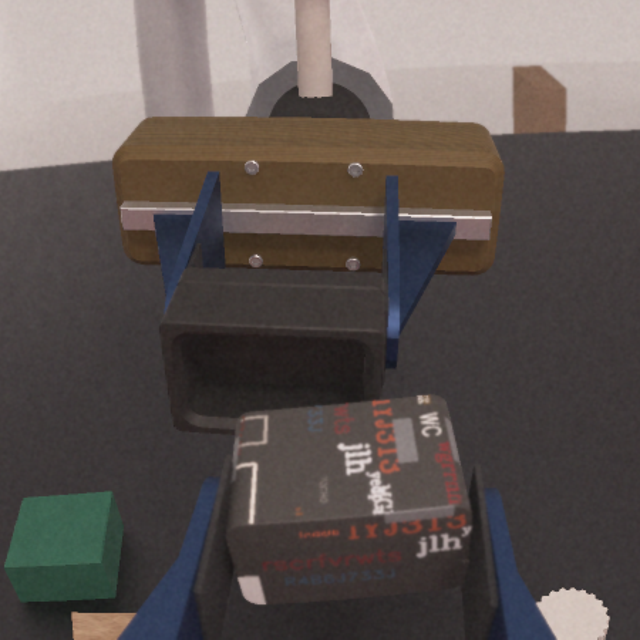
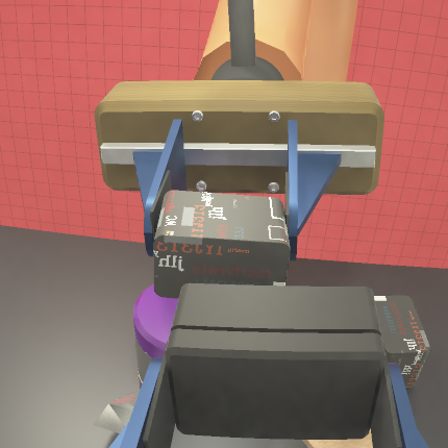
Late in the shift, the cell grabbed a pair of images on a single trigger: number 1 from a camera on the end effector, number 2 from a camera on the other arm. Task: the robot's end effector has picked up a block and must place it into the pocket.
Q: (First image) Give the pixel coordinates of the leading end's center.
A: (345, 448)

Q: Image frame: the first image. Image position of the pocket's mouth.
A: (272, 385)

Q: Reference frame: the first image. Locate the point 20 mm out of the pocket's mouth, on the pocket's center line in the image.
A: (261, 443)

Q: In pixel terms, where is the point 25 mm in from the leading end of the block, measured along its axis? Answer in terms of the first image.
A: (350, 542)

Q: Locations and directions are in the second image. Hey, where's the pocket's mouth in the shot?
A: (276, 331)

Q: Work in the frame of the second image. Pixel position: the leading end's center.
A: (220, 271)

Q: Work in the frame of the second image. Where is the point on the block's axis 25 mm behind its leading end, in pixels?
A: (221, 229)

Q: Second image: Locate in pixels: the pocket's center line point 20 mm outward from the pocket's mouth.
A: (277, 288)

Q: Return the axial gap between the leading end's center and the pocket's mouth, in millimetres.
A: 23 mm

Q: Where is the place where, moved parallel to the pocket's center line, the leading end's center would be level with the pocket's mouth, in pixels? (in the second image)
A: (212, 321)

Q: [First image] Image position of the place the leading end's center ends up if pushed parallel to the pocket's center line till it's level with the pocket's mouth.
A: (349, 378)

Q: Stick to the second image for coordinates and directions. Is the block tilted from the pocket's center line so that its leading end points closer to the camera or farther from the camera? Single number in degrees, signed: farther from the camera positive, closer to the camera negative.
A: -0.9

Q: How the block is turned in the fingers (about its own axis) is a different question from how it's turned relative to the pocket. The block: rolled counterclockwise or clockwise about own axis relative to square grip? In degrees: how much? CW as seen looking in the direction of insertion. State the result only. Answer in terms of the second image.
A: counterclockwise, 6.0°

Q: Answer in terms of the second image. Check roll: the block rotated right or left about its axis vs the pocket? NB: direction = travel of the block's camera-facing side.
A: right

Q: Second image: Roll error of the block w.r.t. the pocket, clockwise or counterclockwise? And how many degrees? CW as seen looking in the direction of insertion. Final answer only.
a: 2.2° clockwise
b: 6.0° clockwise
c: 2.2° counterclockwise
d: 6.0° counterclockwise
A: d

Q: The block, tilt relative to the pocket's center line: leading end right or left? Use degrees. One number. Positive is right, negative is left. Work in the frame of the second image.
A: 4.7

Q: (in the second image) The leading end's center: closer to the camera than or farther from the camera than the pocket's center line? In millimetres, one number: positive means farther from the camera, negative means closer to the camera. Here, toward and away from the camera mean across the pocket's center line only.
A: -2

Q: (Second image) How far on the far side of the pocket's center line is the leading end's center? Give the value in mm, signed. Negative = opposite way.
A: -2
